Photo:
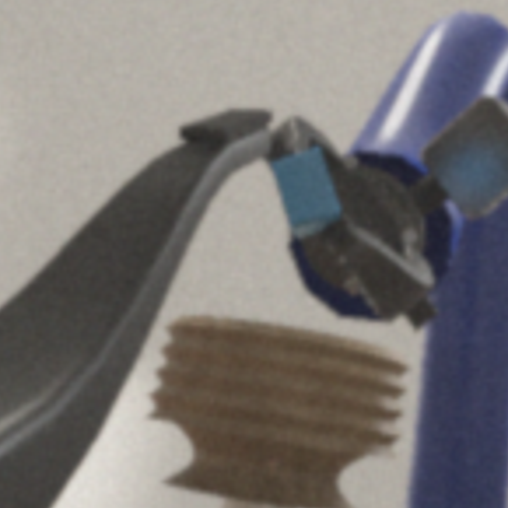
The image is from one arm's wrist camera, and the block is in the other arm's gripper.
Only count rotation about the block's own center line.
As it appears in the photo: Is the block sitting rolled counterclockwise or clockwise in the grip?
Clockwise
